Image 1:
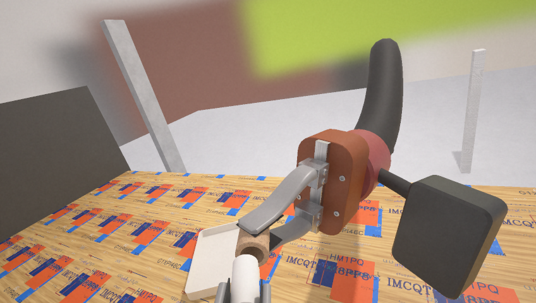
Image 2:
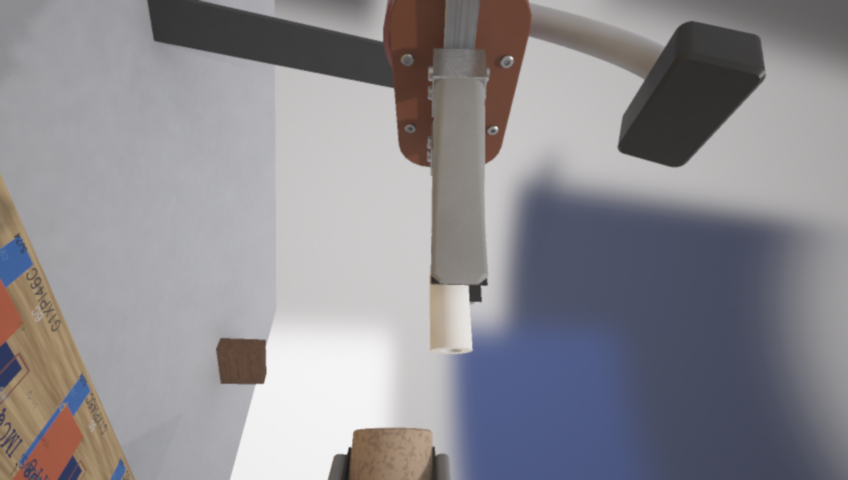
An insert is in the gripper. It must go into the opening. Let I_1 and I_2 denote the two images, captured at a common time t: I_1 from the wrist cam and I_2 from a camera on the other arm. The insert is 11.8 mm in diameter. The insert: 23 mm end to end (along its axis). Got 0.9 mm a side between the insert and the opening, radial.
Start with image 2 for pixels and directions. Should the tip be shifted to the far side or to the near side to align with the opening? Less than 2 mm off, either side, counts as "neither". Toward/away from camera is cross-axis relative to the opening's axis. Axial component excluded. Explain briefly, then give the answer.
Image 2: tip at x=451, y=350, opening at x=392, y=430
Image 1: tip at x=245, y=263, opening at x=252, y=255
Let g be the gap along the axis, d the offset away from image 2's camera, and s the offset to the right in image 2
s ≈ 15.3 mm
In image 2 it looks 19.9 mm out along the axis: 1.0 g - 0.07 d + 0.01 s = 19.9
In image 1 it looks -2.6 mm across the axis (right is positive): -1.0 d - 0.08 s = -2.6
Solving: g = 19.8 mm, d = 1.4 mm
So: neither
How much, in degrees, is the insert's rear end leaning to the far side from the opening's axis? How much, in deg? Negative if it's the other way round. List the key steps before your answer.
Tip at x=451, y=350
10 mm back along its center line: x=449, y=315
If it were straight, that would be at x=449, y=316
The difference has a component of 1.2 px to the near side
At about 1.19 px/mm, that's 1.2 / 1.19 = 1.0 mm
Its rear end leans asin(1.0 / 10) = 6° that way, so its tip points to the far side
So: -6
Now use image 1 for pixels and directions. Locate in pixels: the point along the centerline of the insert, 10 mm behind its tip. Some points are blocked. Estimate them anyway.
x=245, y=283
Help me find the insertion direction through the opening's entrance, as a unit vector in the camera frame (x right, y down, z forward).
[0.02, -0.36, 0.93]
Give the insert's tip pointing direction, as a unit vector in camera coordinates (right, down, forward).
[-0.08, -0.37, 0.92]
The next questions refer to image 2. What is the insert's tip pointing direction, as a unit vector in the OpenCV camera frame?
[0.01, 0.90, -0.43]
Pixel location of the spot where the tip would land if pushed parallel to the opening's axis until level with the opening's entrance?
x=454, y=431
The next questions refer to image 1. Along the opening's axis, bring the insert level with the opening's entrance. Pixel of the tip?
x=249, y=234
